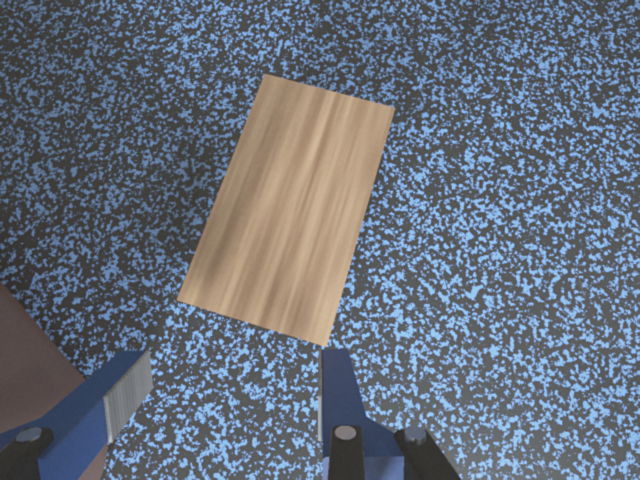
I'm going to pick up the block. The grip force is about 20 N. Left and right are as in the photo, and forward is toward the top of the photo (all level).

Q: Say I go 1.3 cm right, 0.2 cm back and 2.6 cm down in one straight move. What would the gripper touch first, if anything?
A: Nothing
